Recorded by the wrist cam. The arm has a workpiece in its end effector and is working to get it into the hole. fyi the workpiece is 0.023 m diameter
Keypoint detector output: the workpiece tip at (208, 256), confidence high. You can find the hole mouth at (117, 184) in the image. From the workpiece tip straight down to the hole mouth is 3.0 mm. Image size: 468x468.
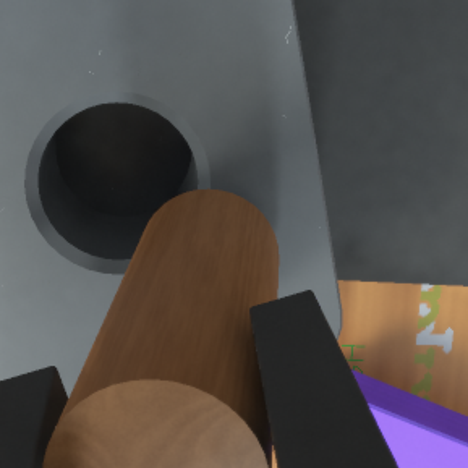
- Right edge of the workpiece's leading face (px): (278, 259)
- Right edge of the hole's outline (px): (198, 184)
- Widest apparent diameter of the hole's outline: 162 px
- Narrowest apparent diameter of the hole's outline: 157 px
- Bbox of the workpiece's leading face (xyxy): [139, 189, 278, 322]
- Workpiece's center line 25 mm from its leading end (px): (196, 308)
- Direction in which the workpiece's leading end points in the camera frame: [0.10, -0.28, 0.95]
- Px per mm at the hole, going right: 6.1
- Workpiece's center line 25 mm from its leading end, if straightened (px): (216, 300)
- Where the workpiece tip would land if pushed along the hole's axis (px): (208, 252)
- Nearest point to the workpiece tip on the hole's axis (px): (117, 188)
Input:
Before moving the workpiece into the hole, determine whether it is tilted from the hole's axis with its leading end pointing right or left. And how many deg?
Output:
7° right
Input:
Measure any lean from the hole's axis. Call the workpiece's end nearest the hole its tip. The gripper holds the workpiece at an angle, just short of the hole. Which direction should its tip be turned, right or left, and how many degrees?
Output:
Left, 7 degrees
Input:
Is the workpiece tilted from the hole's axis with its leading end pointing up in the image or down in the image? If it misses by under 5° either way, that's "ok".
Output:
ok
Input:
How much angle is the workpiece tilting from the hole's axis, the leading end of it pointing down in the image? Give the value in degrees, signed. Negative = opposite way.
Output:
-3
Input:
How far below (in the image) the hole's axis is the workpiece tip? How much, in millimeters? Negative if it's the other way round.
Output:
11.5
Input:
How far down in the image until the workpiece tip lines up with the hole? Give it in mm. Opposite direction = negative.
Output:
-11.5
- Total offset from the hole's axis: 18.9 mm
